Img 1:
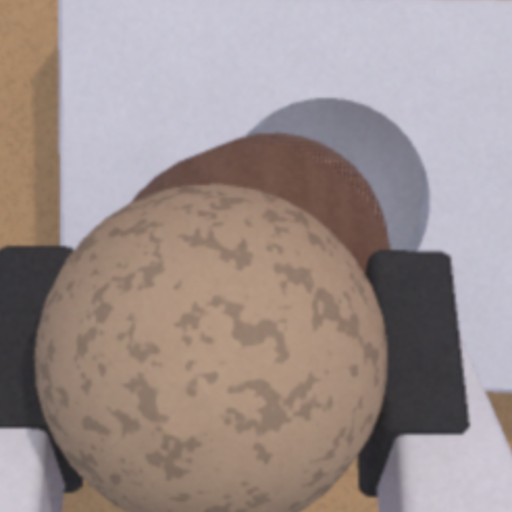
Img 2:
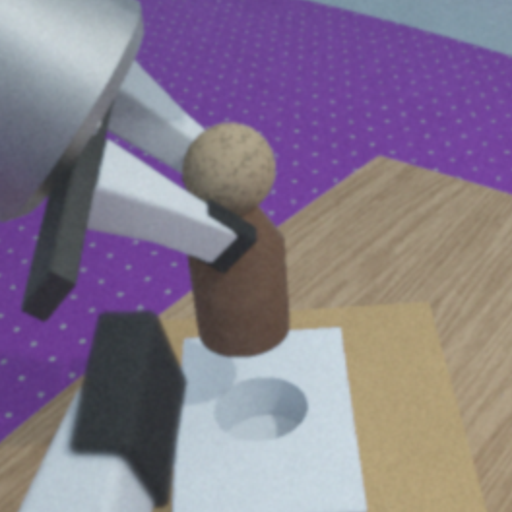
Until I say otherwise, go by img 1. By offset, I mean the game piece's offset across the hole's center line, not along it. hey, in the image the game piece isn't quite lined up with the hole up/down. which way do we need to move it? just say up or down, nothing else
up

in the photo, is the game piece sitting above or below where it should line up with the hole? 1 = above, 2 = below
2

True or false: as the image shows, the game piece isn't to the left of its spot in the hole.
False
